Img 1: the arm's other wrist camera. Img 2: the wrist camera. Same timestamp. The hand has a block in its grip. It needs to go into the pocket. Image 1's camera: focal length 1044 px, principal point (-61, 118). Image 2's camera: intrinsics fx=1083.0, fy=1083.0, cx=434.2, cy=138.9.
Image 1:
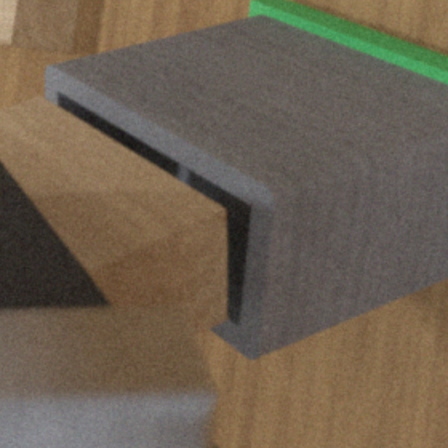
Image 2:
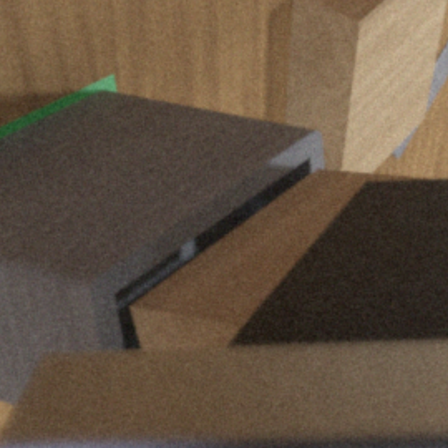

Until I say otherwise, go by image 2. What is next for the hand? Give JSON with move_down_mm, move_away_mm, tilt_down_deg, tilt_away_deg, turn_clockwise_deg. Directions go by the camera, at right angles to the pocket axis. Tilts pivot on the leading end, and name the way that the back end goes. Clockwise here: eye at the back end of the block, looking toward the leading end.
{"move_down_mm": -0.9, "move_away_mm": -0.8, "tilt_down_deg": 5, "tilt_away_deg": 4, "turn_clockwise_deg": 0}
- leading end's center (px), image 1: (130, 195)
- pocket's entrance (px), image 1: (140, 198)
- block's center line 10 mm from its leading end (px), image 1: (79, 217)
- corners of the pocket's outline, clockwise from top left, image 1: (57, 90), (251, 206), (239, 328), (56, 193)
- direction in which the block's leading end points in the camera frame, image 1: [0.87, -0.33, 0.36]
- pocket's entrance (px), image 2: (230, 274)
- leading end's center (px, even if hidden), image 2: (242, 283)
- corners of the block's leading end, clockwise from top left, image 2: (131, 307), (310, 175), (328, 264), (159, 411)
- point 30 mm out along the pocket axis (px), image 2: (390, 317)
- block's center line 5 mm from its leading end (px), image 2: (266, 287)
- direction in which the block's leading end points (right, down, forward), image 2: [-0.87, -0.06, 0.48]
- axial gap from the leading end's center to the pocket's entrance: 2.1 mm
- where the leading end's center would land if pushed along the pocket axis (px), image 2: (231, 280)
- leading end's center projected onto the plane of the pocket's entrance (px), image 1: (140, 192)
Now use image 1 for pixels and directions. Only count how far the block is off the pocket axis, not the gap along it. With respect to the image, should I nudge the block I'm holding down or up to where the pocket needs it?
down
